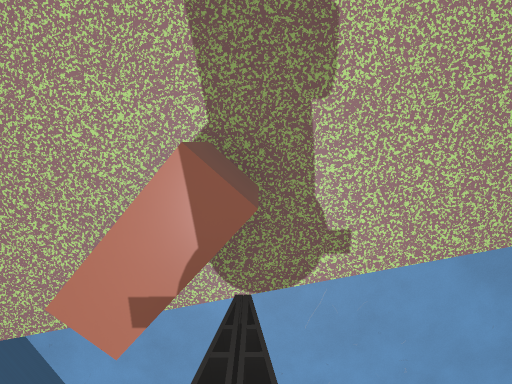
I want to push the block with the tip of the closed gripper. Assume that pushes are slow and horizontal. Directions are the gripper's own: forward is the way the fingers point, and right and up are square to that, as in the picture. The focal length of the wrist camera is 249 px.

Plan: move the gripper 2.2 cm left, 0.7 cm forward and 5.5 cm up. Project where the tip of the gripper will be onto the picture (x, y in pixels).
(191, 200)

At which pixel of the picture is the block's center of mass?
(167, 238)

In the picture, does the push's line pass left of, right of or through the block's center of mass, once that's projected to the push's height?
Right of it

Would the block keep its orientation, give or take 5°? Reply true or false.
false

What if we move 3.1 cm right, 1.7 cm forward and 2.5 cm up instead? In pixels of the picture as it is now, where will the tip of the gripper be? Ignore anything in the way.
(302, 245)
